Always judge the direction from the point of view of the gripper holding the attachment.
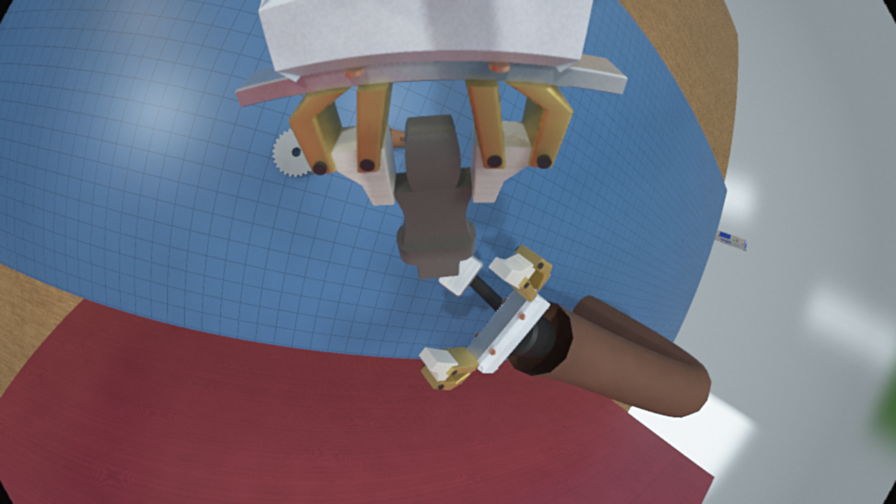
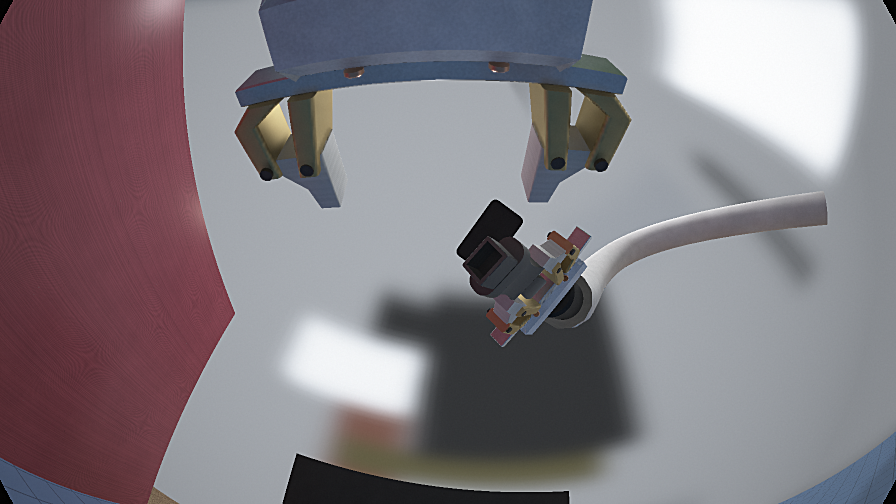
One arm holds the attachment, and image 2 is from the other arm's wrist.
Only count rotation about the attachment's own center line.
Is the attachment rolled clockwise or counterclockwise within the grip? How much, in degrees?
counterclockwise, 5 degrees
